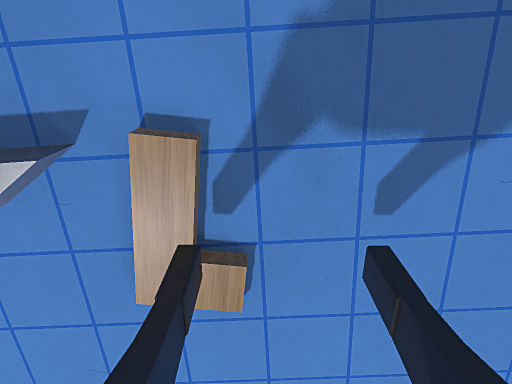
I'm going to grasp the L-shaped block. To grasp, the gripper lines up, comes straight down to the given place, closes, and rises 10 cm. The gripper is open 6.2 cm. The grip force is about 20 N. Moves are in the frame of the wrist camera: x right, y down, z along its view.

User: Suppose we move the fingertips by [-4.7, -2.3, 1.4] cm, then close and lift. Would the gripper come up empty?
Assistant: No

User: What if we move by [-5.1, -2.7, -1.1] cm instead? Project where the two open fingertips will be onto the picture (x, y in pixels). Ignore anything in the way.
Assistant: [49, 192] and [227, 192]

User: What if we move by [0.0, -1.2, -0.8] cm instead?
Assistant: [197, 232] and [371, 232]

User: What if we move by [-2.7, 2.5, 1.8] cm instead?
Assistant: [146, 309] and [287, 310]
